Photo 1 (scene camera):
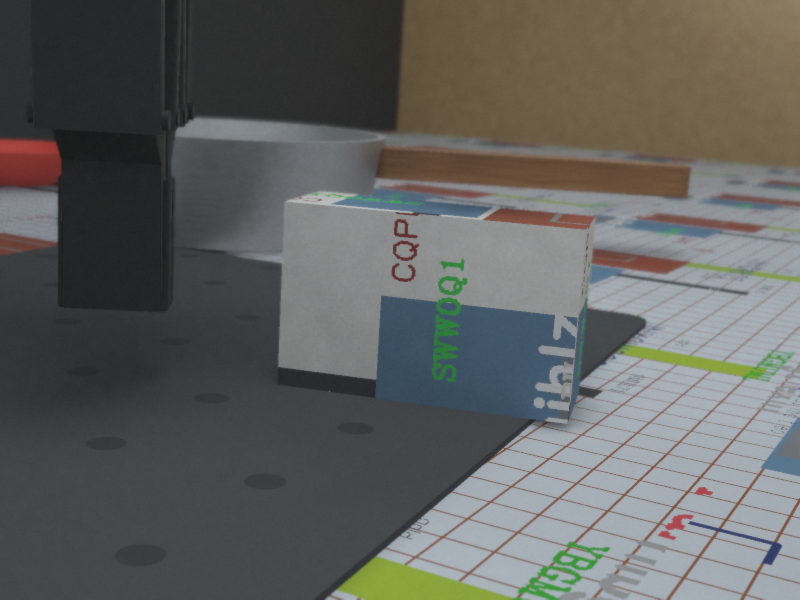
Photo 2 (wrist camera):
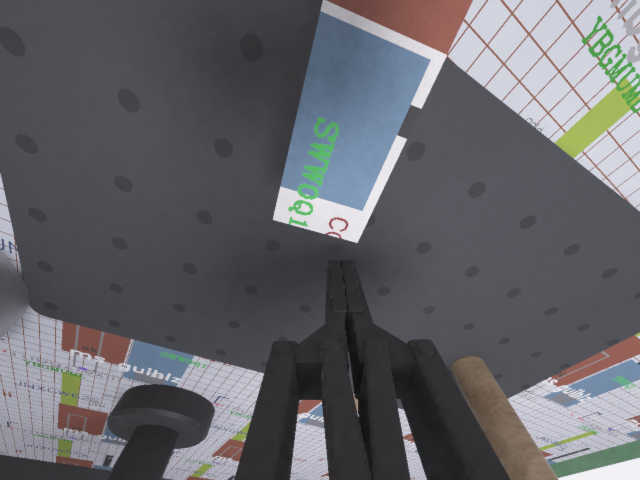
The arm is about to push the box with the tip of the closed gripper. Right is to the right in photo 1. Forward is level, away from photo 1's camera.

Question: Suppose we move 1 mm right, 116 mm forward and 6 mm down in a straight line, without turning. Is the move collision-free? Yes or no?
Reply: Yes
